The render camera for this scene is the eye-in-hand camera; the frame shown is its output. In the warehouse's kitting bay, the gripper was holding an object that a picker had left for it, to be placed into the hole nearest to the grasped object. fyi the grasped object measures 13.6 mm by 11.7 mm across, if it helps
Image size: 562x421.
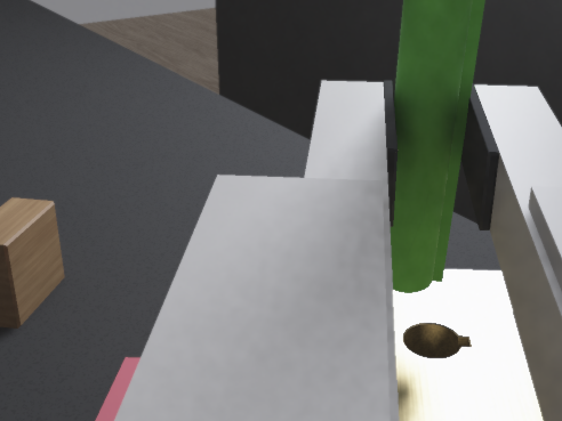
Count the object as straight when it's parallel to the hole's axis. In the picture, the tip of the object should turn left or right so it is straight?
right
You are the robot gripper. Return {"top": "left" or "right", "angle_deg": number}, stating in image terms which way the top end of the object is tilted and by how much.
{"top": "right", "angle_deg": 3}
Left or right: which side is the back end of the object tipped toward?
Right
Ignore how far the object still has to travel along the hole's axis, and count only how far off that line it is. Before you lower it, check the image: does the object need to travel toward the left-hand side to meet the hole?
No
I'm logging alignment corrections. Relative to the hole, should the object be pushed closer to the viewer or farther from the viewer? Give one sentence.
It should be pushed closer to the viewer.
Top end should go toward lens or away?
away
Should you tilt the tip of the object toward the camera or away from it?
toward
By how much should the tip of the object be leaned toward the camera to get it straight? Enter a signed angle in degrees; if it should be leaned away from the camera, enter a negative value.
8°
